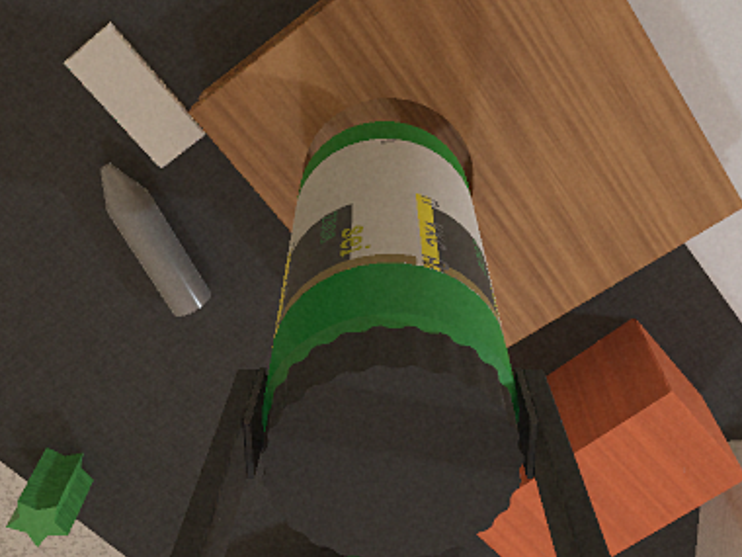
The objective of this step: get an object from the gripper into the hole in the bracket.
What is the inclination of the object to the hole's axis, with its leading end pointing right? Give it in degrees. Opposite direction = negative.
-1.0
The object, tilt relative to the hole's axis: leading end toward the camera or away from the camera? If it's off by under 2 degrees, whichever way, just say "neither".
toward
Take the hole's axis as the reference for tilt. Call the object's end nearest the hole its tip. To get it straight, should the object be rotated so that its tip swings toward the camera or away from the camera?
Away from the camera
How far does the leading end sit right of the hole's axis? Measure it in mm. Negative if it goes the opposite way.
-1.3
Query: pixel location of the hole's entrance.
[388, 182]
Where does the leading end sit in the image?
[383, 199]
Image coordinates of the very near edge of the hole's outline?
[388, 97]
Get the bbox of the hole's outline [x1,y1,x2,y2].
[302, 98, 473, 259]
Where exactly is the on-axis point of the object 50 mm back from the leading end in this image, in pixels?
[386, 286]
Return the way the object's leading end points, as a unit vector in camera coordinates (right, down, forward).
[-0.02, -0.52, 0.86]
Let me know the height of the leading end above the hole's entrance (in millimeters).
18.3 mm
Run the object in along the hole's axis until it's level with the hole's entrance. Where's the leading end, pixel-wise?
[384, 177]
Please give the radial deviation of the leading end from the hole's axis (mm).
2.1 mm
